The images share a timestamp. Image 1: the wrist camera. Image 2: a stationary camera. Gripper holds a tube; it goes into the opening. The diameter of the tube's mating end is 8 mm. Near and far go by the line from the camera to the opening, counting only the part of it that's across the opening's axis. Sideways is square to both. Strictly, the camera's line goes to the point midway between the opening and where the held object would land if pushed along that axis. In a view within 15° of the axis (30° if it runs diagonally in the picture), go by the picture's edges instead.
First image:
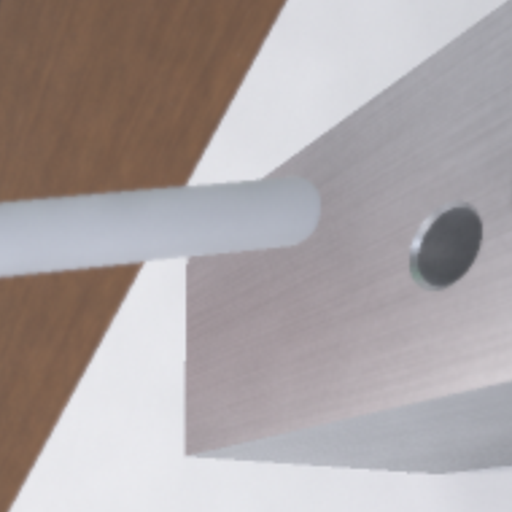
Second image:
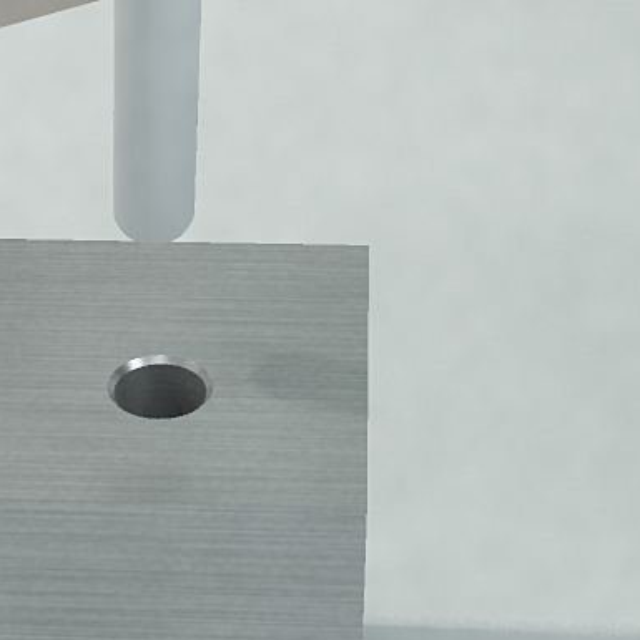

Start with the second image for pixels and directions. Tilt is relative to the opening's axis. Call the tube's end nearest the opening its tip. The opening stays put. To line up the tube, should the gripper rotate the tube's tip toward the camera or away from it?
Rotate the tip 12° toward the camera.

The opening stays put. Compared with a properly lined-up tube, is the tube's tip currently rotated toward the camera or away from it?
The tip is rotated 12° away from the camera.

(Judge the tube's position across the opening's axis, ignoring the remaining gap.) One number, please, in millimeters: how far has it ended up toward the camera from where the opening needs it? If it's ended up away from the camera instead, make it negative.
-2.9 mm

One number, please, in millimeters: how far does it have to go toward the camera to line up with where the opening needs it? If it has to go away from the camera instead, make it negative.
+2.9 mm

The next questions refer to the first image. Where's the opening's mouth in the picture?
(443, 246)

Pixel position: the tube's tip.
(298, 211)

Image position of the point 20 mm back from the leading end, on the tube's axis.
(147, 225)

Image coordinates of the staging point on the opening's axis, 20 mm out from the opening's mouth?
(292, 230)

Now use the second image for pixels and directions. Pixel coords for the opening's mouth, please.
(160, 386)

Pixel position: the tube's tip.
(153, 217)

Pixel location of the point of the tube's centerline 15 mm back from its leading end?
(155, 109)

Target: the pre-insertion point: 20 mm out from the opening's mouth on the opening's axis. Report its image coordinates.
(157, 223)

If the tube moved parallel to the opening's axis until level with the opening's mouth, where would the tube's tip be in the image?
(155, 369)

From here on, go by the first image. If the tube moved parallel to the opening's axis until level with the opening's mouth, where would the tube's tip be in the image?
(439, 226)

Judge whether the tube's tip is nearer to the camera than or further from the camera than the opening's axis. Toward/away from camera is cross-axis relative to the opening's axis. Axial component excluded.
Further

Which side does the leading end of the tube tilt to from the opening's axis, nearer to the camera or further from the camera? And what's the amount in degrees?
Further, 7 deg
